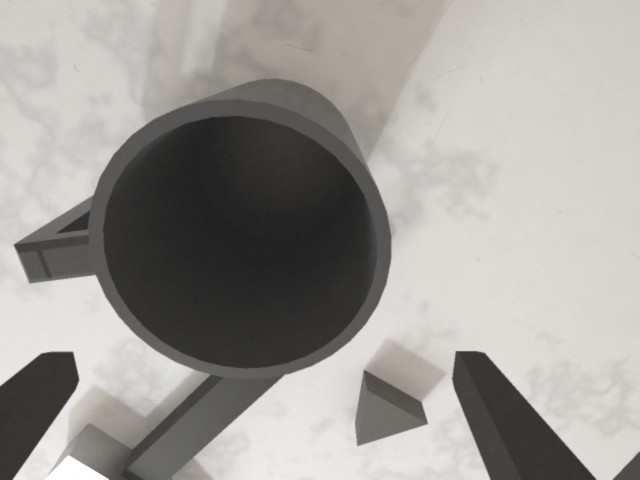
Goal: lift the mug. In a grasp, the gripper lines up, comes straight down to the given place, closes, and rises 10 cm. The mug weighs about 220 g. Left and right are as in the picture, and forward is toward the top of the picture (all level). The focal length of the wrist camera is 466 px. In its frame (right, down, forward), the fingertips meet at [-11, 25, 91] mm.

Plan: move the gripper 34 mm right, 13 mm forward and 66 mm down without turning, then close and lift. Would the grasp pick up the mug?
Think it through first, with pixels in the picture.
Open fingertips: [274, 201] and [506, 202]
Their height above the table: 62 mm
Way in: clear.
The fingers overlap it by 38 mm from their tips.
Width at the pads: 3 mm
Once gripped, the pads press on it head-on.
Weight: about 220 g
Center of mass: [247, 194], 41 mm horizontally from the middle of where it's gripped
The pads can hold that.
Answer: Yes.
